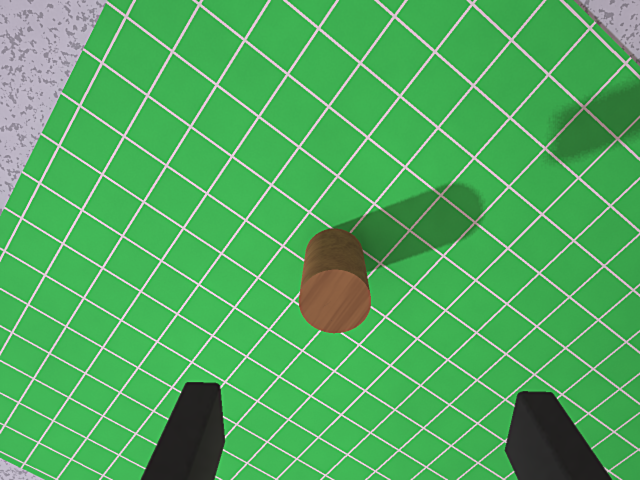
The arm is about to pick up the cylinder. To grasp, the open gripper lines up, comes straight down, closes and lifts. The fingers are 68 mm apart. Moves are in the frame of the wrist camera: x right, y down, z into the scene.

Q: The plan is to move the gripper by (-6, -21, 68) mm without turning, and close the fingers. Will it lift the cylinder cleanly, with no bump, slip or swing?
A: Yes.

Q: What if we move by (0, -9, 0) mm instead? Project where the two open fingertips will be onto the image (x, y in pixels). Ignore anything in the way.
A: (223, 374) and (509, 382)
